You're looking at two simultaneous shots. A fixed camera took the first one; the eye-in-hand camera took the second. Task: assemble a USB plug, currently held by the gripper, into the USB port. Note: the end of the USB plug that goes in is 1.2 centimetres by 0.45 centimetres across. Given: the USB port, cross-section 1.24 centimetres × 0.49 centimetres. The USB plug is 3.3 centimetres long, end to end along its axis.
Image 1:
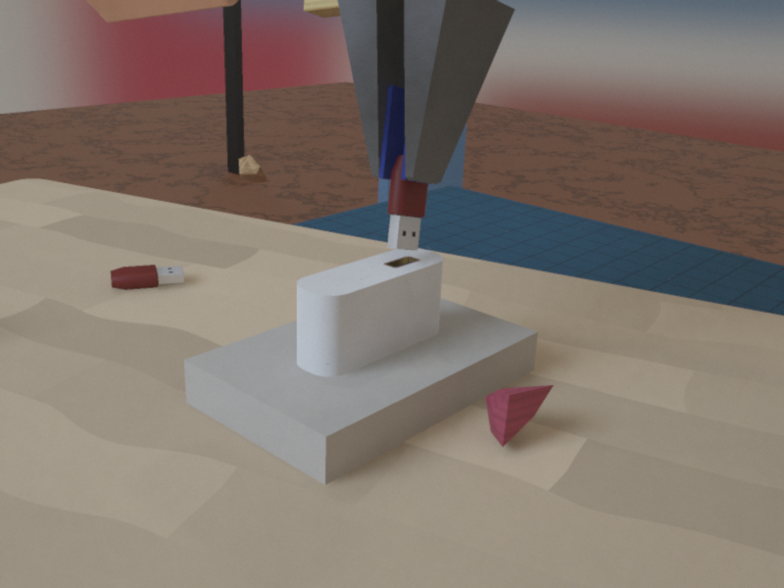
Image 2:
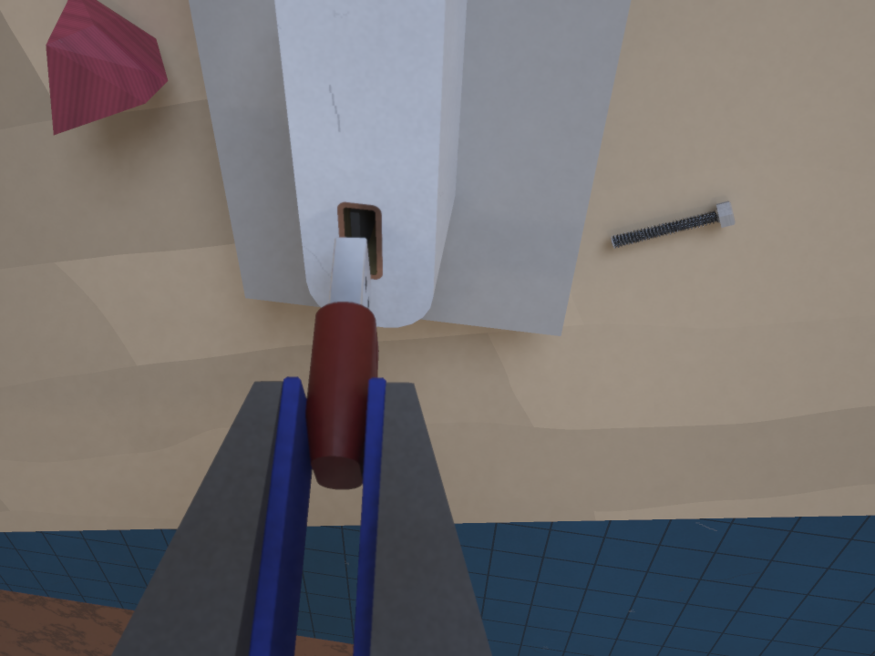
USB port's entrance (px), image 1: [401, 262]
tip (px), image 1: [402, 249]
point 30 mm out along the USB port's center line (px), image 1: [405, 180]
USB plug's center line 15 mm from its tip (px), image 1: [407, 207]
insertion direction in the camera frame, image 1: [-0.04, 0.93, 0.35]
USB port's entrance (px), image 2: [360, 242]
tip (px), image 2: [353, 261]
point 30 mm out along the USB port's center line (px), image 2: [309, 388]
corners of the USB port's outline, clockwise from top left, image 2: [343, 206], [375, 210], [377, 275], [347, 271]
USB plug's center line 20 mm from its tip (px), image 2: [344, 382]
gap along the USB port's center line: 5 mm
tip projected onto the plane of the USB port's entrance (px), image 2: [360, 242]
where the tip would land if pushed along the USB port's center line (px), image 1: [401, 262]

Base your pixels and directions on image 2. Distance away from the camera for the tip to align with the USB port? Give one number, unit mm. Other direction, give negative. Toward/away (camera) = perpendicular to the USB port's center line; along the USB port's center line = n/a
0

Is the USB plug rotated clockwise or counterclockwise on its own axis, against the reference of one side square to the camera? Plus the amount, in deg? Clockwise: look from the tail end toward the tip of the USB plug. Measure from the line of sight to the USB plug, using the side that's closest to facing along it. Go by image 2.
counterclockwise, 7.1°

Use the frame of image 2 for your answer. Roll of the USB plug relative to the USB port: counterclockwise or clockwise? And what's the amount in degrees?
0.0°

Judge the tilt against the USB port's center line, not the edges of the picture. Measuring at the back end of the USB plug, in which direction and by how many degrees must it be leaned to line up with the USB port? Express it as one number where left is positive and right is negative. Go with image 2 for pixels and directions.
+12.0°

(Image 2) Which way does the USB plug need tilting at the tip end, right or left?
Right

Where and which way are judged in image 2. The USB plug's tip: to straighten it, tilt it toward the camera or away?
Away, by 11.7°.

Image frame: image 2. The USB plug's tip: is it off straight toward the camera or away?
Toward, by 11.7°.

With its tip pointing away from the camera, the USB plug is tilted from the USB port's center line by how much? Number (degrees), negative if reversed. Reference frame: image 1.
-16.4
